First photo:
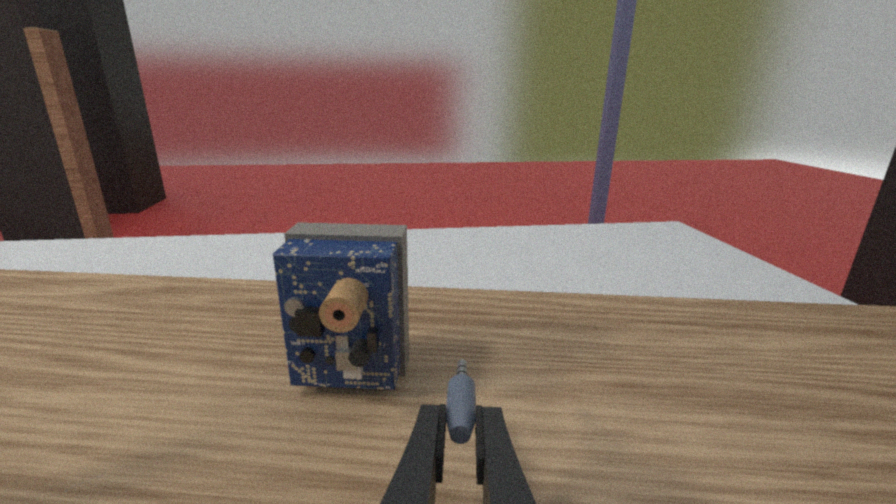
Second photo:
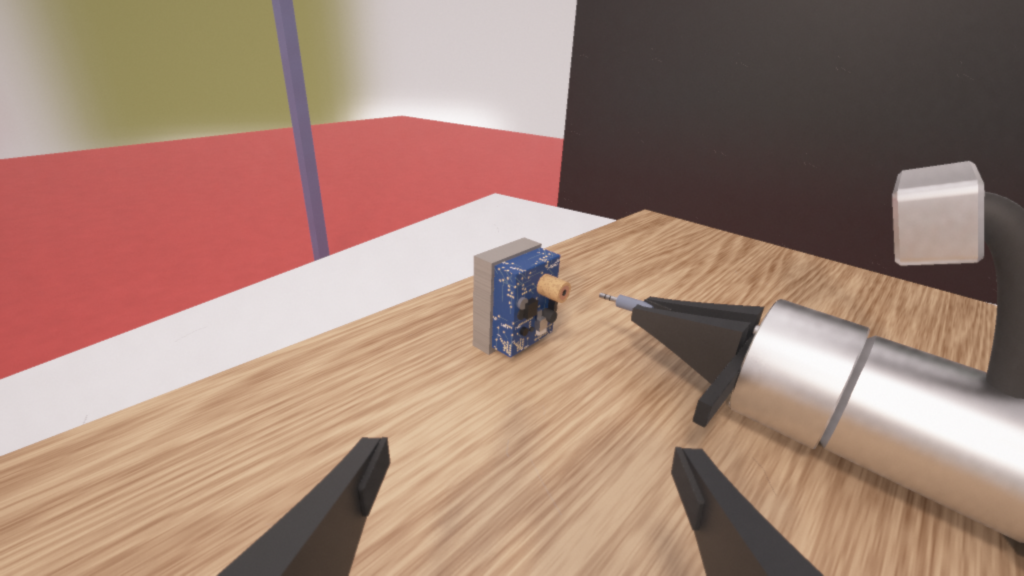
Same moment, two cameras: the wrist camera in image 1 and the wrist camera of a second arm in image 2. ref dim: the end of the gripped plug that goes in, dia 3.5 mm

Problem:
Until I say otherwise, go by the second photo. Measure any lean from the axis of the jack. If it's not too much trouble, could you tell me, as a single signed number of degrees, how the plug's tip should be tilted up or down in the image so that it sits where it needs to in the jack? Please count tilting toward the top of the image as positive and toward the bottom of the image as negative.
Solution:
+5°
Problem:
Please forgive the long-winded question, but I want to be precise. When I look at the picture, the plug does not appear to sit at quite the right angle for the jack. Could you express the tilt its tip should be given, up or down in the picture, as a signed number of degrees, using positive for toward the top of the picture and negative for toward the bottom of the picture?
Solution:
+5°
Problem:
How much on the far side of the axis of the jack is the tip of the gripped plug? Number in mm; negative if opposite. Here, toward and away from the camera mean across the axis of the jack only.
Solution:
42.6
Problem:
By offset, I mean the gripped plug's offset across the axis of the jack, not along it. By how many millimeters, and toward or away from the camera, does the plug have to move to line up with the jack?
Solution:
42.6 mm toward the camera.
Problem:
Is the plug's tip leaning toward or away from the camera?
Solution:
It's leaning away from the camera.
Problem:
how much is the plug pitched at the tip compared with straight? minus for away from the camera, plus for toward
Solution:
-3°
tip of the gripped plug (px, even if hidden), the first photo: (462, 363)
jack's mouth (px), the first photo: (338, 315)
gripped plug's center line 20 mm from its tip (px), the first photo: (461, 398)
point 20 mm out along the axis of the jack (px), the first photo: (319, 349)
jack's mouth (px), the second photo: (564, 292)
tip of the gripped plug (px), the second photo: (599, 295)
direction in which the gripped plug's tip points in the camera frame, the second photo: [-0.74, -0.25, 0.63]
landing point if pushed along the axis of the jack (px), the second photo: (598, 294)
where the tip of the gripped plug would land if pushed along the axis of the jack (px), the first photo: (462, 361)
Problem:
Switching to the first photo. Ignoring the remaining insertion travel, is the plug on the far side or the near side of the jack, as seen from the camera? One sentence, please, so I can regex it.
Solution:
It is on the far side.
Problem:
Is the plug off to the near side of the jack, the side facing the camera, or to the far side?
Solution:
far
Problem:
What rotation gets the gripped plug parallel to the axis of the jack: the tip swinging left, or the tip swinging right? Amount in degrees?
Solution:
2° left
